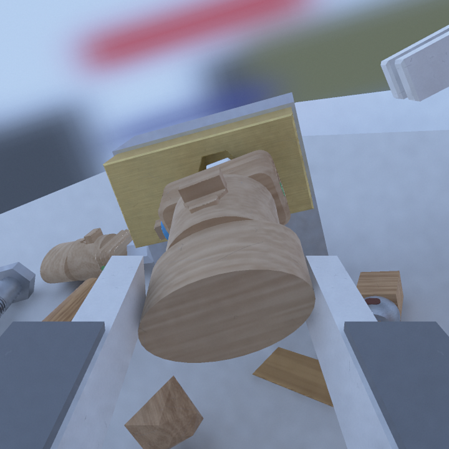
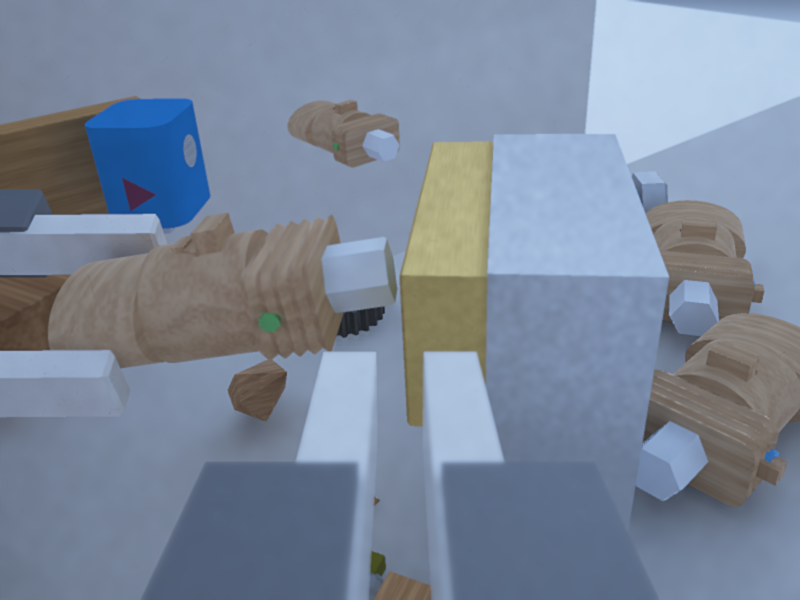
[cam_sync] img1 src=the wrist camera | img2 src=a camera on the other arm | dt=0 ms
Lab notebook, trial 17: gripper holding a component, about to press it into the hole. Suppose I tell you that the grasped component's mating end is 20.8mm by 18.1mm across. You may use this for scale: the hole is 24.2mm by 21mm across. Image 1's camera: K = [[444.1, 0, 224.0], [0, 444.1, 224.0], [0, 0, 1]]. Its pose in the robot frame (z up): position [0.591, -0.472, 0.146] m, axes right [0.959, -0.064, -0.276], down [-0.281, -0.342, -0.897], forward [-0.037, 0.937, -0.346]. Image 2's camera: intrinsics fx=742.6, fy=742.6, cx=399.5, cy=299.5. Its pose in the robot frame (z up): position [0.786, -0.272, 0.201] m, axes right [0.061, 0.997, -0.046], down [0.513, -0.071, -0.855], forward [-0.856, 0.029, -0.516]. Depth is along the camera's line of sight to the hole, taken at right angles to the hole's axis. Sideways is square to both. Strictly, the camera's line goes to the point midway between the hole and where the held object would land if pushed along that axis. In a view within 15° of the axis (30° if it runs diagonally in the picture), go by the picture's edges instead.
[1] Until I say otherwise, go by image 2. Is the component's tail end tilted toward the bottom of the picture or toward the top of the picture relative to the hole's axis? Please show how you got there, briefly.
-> Tip at [390, 270]
50 mm back along its center line: [233, 294]
If it were straight, that would be at [230, 267]
The difference has a component of 26.7 px toward the bottom of the picture
At about 3.23 px/mm, that's 26.7 / 3.23 = 8.3 mm
Its tail end leans asin(8.3 / 50) = 10° that way, so its tip points toward the top of the picture
=> Down
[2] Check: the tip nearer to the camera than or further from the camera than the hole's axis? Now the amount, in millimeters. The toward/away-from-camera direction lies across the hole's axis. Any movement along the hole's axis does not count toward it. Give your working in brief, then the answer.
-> Image 2: tip at [390, 270], hole at [418, 266]
Image 1: tip at [224, 177], hole at [220, 174]
Let g be the gap along the axis, d the offset away from image 2's camera, and s the offset downward in image 2
s ≈ 1.4 mm
In image 2 it looks 8.1 mm out along the axis: 0.99 g - 0.11 d = 8.1
In image 1 it looks 0.5 mm out along the axis: 0.31 g + 0.88 d + 0.37 s = 0.5
Solving: g = 7.9 mm, d = -2.8 mm
=> Nearer, 2.8 mm
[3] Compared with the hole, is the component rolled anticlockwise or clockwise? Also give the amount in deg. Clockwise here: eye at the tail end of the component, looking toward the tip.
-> Anticlockwise, 5°
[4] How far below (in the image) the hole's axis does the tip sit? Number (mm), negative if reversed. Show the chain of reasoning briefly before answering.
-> Tip at [390, 270], hole at [418, 266]
Gap along the axis ≈ 7.9 mm
Pushed straight in, it lands at [417, 270]
Its miss has a component of 4.5 px toward the bottom of the picture
Scale that way ≈ 3.32 px/mm
Offset = 4.5 / 3.32 = 1.4 mm
=> 1.4
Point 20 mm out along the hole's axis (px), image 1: [214, 187]
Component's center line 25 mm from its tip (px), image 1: [224, 201]
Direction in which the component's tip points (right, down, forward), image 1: [0.00, -0.50, 0.87]
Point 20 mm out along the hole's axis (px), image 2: [353, 265]
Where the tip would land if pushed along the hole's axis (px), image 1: [226, 172]
